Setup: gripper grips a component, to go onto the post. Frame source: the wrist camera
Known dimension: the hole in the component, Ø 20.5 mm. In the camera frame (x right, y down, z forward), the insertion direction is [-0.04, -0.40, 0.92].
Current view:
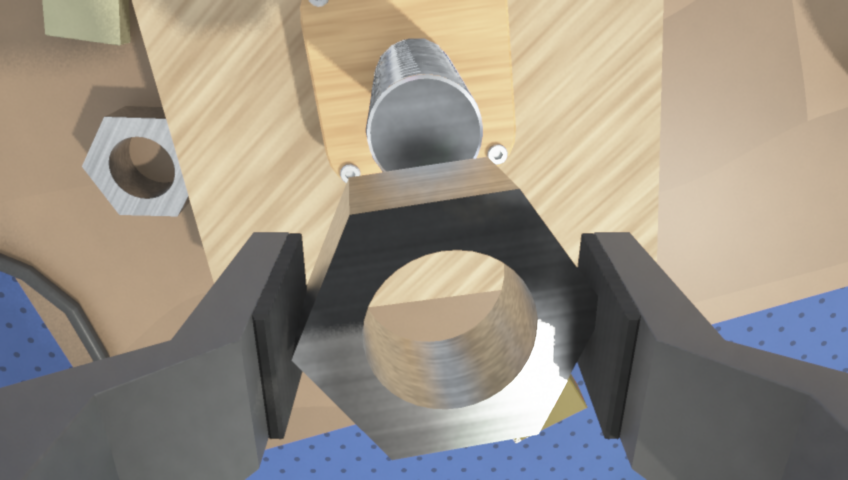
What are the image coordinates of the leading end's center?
(432, 276)
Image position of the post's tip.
(425, 134)
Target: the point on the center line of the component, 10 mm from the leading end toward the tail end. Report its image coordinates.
(443, 307)
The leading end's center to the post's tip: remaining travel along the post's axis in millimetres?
Can't tell exactly from nearly end-on: about 19 to 31 mm. A side view would settle it.
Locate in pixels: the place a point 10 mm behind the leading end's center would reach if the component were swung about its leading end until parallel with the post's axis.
(437, 312)
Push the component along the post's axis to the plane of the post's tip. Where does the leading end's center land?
(425, 217)
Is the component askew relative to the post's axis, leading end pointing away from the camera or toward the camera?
Away
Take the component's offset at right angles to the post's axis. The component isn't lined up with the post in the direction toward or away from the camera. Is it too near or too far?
Too far
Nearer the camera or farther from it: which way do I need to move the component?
Nearer the camera.
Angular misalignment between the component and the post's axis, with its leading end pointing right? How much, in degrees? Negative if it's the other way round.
-5
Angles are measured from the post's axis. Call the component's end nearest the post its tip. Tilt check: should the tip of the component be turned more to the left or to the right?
right
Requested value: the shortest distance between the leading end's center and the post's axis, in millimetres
14.7
